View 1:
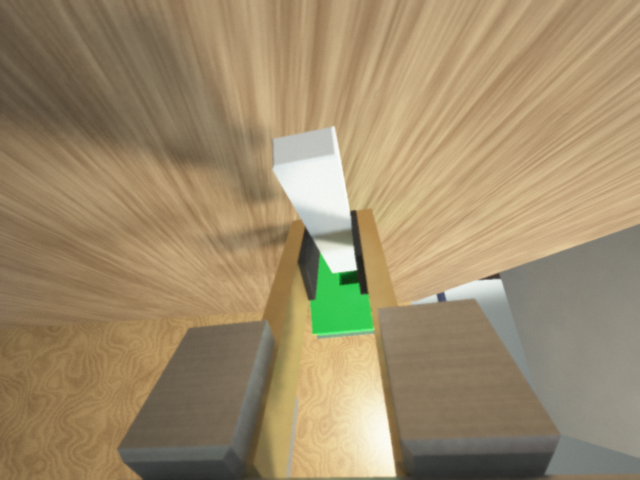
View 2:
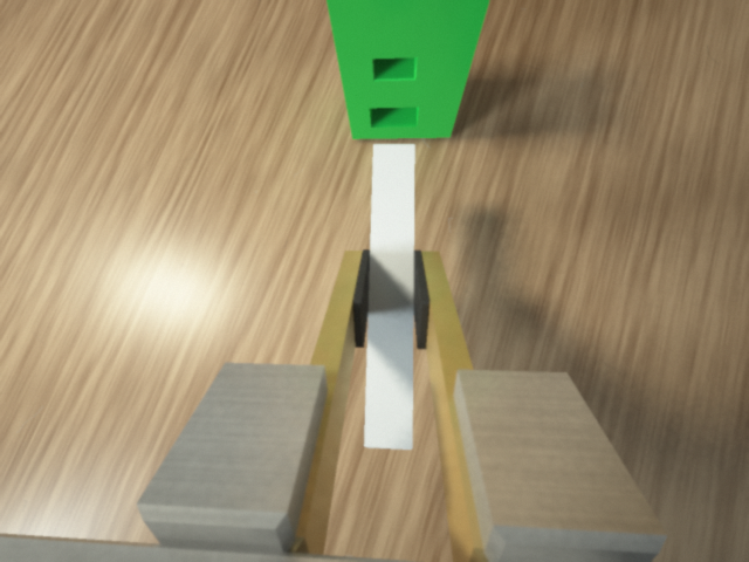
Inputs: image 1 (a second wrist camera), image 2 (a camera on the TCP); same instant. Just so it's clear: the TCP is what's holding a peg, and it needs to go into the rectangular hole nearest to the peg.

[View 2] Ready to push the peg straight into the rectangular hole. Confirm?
Yes. It's lined up and straight, so guide it straight in.
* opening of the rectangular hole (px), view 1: (350, 276)
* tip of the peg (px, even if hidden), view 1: (345, 264)
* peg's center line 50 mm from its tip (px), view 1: (330, 224)
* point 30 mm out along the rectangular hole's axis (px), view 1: (345, 263)
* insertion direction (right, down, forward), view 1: [0.19, 0.32, 0.93]
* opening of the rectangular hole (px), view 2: (394, 69)
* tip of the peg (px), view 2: (393, 149)
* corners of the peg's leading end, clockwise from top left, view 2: (375, 144), (413, 143), (411, 155), (375, 155)
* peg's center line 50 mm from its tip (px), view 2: (390, 305)
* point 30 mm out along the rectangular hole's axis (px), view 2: (393, 151)
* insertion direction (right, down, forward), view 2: [0.02, -0.98, 0.17]
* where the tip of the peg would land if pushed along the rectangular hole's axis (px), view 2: (394, 69)
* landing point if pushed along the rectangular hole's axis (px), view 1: (349, 276)
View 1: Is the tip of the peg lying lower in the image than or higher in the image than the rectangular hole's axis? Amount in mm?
lower, 0.1 mm
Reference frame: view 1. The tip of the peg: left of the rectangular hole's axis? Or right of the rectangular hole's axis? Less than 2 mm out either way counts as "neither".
neither
